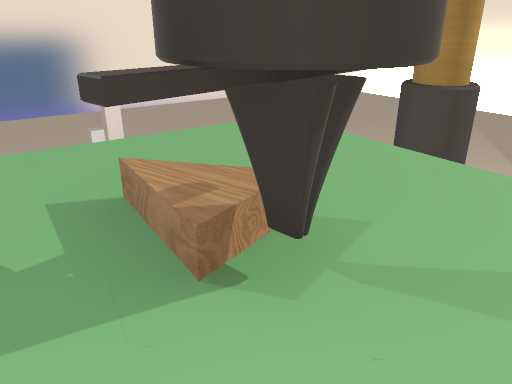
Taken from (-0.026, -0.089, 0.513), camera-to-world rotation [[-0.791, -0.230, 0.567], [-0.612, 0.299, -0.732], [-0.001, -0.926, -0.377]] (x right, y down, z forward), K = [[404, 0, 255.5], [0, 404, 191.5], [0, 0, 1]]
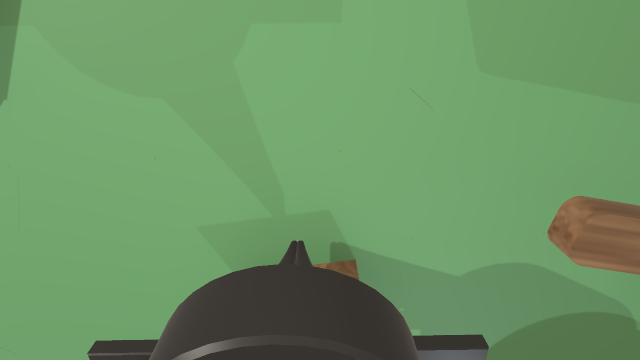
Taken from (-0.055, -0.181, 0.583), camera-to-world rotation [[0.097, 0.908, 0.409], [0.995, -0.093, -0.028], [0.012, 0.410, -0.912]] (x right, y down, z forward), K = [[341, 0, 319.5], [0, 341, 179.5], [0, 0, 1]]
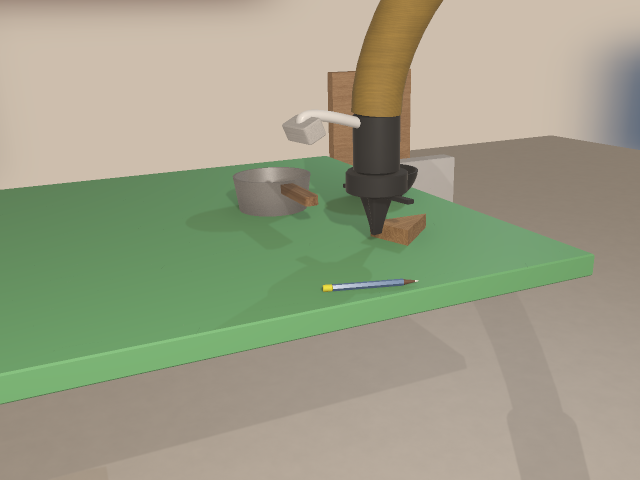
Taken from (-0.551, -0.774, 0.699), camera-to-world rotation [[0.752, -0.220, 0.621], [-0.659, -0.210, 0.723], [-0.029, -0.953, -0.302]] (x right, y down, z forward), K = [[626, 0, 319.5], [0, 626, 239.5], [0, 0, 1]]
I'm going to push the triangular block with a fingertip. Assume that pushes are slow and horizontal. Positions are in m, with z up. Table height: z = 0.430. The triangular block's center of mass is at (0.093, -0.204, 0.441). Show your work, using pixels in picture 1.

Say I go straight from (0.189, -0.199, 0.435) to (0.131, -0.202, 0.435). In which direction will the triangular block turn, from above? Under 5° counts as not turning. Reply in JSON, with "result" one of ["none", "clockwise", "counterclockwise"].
Center of mass: (202, 202)
Path: (78, 174) to (147, 196)
The line of the push goes through the center of mass.
That leaves almost no lever to turn it.
Answer: {"result": "none"}
